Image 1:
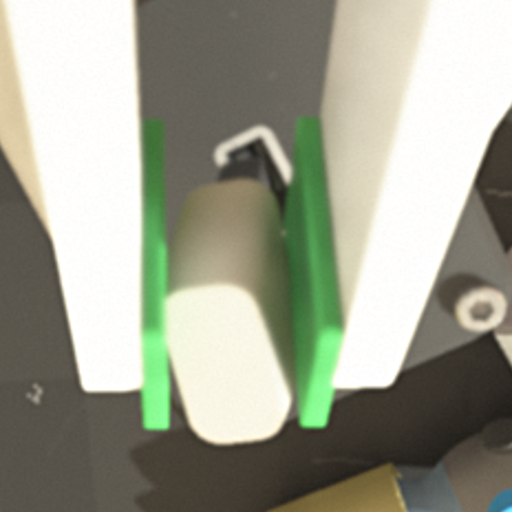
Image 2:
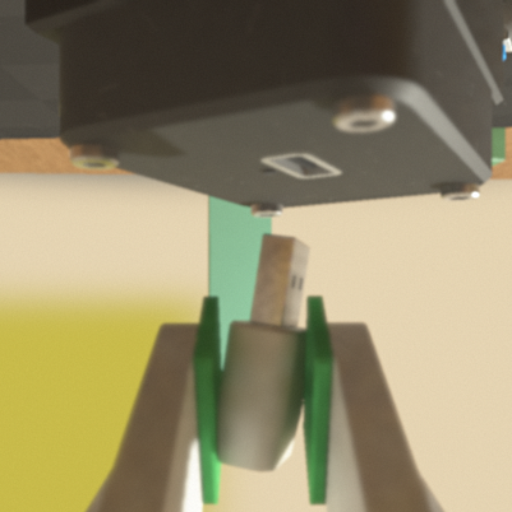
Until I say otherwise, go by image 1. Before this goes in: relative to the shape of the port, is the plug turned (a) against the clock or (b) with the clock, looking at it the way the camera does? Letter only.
b
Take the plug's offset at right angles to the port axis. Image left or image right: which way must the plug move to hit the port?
Image right
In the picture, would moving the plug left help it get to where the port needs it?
No
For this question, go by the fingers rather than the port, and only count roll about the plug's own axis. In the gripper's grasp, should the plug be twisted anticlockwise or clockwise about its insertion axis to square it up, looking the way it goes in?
Clockwise
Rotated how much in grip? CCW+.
+14°
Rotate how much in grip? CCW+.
-14°
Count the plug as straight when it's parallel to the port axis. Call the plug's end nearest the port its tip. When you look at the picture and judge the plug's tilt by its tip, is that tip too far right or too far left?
The tip is too far right.
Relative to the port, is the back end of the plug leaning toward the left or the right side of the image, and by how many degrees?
Toward the left side, 9 degrees
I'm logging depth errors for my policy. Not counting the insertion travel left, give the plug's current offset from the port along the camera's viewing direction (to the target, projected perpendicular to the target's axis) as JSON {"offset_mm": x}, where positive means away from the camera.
{"offset_mm": -2.6}
